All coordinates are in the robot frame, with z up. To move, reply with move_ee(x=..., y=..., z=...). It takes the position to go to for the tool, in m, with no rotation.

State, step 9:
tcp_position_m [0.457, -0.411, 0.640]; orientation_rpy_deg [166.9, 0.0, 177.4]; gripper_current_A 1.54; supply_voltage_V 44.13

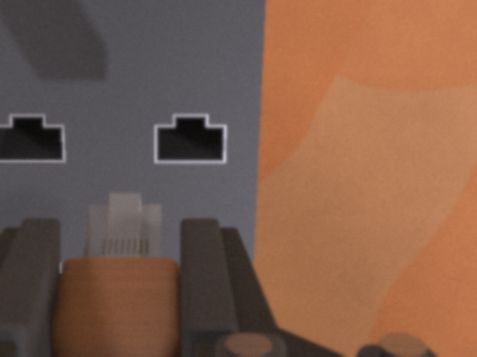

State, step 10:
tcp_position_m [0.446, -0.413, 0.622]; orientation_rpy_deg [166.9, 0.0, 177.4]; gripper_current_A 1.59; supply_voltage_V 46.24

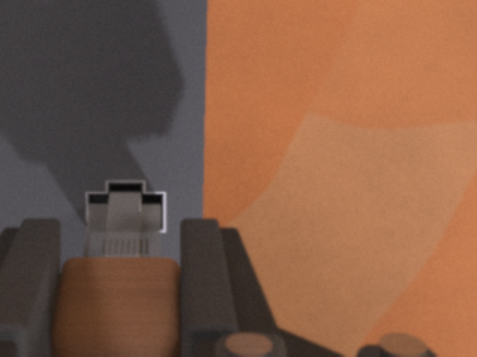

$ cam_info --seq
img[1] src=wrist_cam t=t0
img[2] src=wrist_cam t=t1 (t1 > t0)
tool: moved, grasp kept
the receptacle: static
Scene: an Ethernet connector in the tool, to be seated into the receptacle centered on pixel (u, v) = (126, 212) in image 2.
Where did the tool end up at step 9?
[0.457, -0.411, 0.640]
